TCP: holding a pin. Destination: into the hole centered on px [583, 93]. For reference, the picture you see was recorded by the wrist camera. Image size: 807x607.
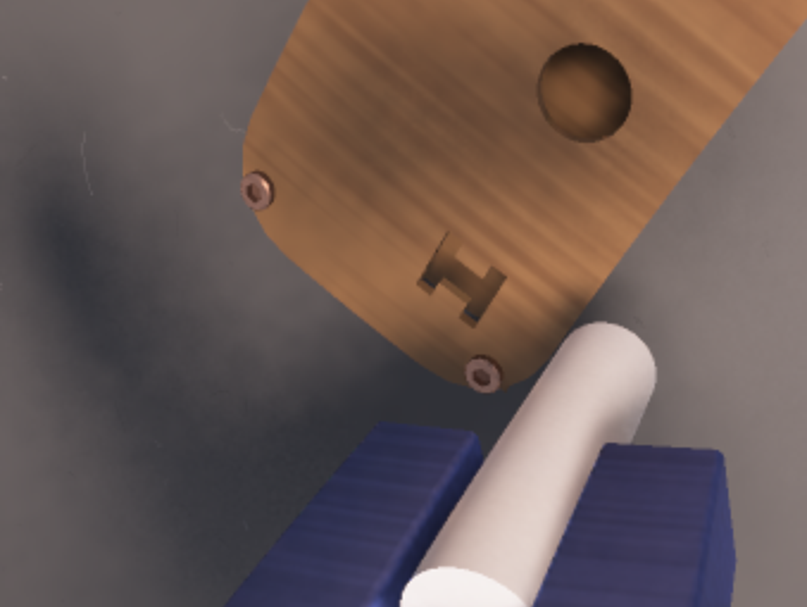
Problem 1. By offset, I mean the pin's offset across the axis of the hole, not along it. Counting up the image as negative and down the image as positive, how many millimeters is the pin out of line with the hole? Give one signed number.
+24 mm
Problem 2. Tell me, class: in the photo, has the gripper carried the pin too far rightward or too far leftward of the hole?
It has carried it too far rightward.
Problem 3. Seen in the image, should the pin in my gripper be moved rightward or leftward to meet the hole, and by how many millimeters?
Leftward, 5 mm
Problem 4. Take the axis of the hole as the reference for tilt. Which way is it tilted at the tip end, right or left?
left
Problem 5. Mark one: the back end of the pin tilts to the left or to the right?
right
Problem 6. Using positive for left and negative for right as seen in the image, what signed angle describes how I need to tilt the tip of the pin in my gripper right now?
-2°
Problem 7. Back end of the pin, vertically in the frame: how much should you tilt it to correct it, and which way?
3°, down
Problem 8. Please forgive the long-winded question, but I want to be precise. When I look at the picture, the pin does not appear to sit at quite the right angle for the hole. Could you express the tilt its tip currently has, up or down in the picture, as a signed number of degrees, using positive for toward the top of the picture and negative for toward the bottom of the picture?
-3°
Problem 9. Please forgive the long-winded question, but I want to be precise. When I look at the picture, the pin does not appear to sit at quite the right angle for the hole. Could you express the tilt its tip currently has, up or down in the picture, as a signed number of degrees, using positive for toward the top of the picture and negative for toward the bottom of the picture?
-3°
